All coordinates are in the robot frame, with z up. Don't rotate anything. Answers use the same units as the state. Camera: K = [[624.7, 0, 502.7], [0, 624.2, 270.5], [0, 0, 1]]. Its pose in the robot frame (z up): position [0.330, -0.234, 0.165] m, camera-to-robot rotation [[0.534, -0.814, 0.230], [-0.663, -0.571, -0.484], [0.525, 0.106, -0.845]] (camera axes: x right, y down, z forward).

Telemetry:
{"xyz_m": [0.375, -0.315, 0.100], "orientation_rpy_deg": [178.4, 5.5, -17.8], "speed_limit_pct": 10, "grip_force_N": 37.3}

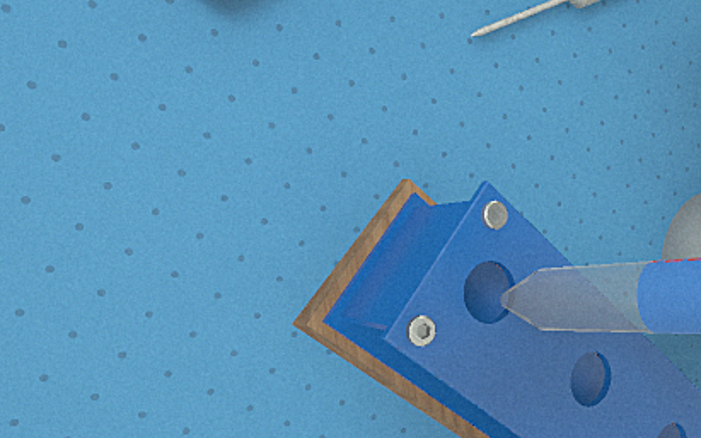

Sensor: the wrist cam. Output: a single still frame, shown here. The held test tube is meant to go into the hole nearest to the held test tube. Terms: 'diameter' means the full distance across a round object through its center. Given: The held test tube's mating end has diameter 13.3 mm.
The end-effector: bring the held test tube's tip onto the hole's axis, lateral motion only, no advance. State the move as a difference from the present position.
[-0.001, 0.004, 0.000]
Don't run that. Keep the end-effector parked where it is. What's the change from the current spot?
[0.000, 0.000, 0.000]
